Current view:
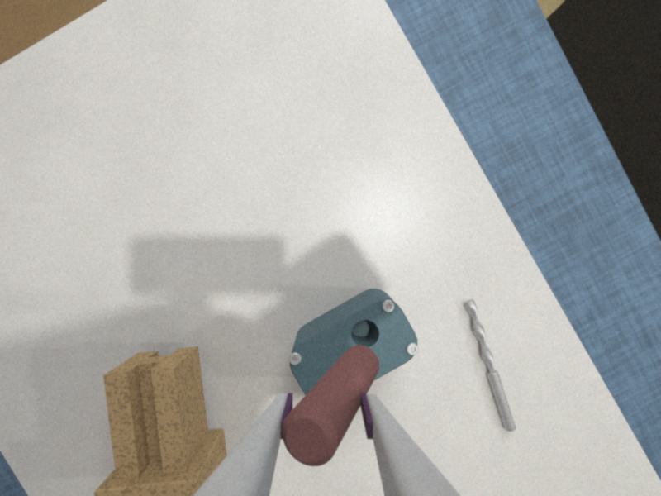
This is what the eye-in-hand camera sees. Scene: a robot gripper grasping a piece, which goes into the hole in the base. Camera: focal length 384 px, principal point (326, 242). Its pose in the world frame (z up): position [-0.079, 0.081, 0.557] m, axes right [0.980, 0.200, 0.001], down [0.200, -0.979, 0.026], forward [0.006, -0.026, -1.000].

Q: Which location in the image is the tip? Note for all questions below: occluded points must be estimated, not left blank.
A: (361, 362)
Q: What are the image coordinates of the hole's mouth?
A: (365, 333)
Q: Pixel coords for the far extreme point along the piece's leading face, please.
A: (365, 375)
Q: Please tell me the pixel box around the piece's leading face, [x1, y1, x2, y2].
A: [348, 348, 375, 375]
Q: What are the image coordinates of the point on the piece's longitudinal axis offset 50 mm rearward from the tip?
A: (319, 422)
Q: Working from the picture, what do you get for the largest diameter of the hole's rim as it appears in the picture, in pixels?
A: 28 px
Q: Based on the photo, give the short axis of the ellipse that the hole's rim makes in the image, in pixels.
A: 27 px
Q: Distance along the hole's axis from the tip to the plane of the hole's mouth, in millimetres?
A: 57 mm
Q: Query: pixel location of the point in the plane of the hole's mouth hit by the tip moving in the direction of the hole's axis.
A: (351, 326)
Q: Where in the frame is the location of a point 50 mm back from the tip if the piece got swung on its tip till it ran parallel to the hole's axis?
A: (379, 429)
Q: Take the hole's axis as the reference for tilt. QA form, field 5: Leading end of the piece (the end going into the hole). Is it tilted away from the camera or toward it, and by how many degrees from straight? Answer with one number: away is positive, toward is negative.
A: 6°
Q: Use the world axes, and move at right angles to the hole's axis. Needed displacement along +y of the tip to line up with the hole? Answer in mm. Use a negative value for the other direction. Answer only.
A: -3
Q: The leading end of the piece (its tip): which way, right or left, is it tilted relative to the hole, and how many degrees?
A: Right, 17°
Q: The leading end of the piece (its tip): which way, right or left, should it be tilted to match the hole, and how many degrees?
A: Left, 17°
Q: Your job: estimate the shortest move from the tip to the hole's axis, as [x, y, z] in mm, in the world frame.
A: [7.8, -2.6, 0.0]
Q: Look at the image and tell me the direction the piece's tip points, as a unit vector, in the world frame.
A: [0.30, 0.05, -0.95]
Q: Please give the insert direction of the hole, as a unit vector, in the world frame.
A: [0.00, 0.00, -1.00]
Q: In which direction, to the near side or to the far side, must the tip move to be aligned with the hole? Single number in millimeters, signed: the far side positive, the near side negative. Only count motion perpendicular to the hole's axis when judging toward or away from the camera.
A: 6
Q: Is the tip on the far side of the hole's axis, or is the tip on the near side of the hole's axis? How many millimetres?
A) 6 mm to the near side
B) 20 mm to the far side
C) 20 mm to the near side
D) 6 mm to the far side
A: A
